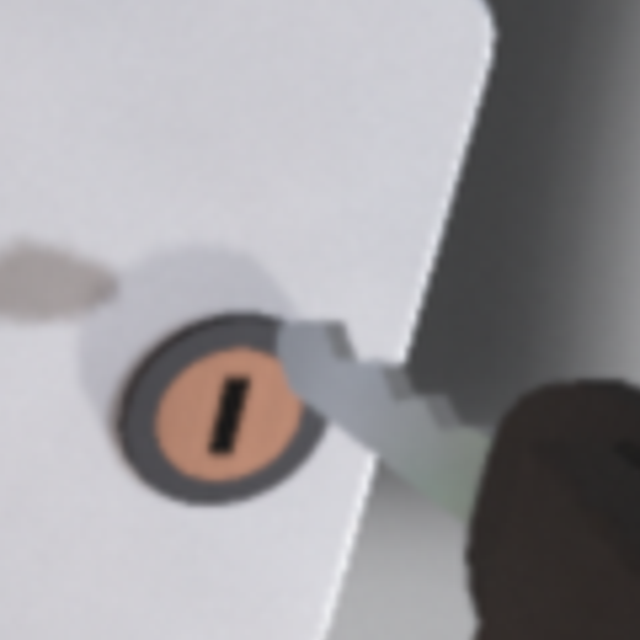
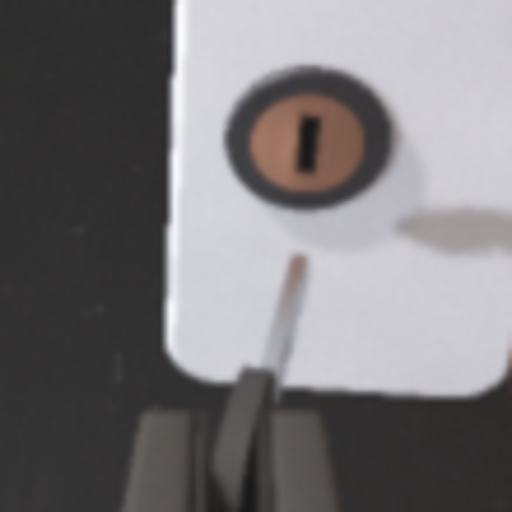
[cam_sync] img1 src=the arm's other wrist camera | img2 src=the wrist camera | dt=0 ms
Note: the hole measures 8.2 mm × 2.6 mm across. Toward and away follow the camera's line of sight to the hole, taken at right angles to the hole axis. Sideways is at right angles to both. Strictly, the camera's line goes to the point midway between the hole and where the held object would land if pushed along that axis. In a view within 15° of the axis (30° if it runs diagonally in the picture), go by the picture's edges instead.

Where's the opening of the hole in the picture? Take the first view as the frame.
(228, 415)

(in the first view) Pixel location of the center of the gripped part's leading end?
(288, 334)

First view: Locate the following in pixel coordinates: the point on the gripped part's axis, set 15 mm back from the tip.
(394, 410)

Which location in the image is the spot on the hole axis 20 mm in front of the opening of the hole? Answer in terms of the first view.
(315, 522)

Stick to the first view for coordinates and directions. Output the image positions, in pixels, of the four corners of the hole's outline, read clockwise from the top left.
(224, 375), (251, 376), (232, 455), (206, 454)

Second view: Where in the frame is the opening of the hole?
(307, 144)

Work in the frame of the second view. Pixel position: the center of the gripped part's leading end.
(302, 264)

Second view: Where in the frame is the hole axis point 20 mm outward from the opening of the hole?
(309, 244)

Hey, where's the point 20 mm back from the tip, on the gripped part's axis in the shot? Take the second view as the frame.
(273, 372)

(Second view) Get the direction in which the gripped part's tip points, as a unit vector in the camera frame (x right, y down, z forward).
[0.20, -0.62, 0.76]

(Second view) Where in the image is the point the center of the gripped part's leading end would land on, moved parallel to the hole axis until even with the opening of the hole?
(302, 224)

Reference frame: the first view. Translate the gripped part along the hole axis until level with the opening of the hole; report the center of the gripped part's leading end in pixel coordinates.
(252, 299)

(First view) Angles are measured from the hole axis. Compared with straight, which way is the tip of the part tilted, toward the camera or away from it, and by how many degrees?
Toward the camera, 7.1°

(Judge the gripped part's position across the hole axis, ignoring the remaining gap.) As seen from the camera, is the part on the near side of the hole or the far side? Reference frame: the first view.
near

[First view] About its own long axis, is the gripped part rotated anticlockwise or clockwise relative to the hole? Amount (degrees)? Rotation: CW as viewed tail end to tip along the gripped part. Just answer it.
3.2 deg anticlockwise

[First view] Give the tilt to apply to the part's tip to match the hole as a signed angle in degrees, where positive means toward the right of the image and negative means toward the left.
+6.4°

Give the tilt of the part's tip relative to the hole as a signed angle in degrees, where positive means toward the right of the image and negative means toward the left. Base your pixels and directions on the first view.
-6.4°

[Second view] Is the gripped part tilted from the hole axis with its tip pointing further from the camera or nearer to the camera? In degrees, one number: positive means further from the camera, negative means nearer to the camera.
+1.0
